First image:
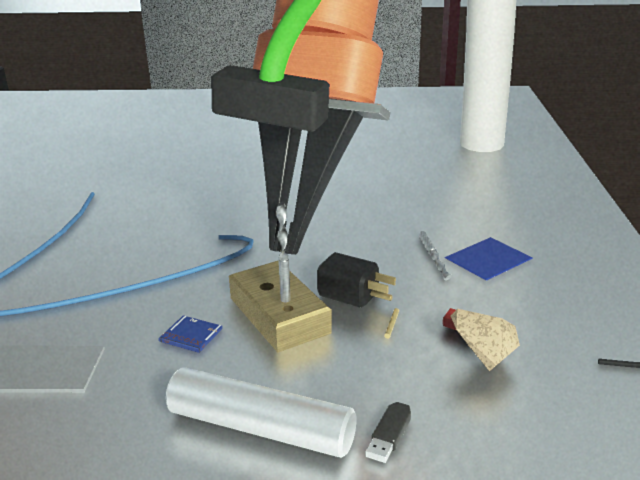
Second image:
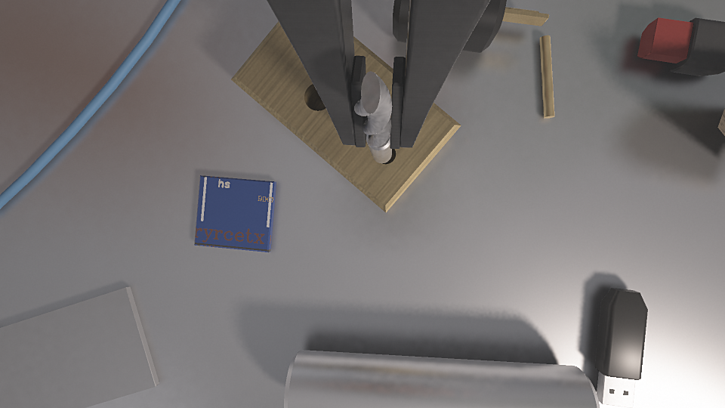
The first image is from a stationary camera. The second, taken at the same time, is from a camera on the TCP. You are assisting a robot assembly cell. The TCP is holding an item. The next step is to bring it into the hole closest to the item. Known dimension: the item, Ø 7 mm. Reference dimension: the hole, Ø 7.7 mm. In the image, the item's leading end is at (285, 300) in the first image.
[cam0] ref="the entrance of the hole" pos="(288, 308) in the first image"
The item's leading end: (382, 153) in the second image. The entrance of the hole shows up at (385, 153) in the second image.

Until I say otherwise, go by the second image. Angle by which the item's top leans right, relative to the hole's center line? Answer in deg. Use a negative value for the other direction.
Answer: 0

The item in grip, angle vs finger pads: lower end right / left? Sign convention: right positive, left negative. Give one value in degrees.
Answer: 0

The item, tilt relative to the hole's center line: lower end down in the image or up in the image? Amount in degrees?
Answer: 0°

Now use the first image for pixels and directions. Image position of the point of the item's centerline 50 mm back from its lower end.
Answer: (282, 237)

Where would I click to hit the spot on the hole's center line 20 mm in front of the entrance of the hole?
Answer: (286, 284)

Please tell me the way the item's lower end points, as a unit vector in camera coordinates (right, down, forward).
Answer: [0.02, 0.88, 0.48]

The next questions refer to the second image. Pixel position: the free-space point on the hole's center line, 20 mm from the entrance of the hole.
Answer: (384, 145)

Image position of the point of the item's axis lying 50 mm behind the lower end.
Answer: (376, 124)

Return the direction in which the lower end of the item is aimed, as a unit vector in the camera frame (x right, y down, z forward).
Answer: [0.08, 0.00, 1.00]

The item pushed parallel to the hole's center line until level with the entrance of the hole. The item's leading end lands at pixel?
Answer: (382, 156)

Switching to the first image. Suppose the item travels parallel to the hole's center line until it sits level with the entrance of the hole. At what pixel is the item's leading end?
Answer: (286, 308)
